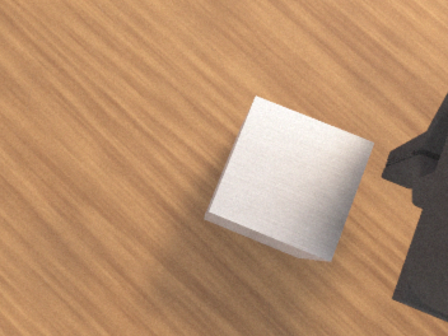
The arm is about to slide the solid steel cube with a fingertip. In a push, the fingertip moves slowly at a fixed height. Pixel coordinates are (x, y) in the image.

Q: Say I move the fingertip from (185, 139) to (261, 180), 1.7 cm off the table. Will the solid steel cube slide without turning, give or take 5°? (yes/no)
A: yes
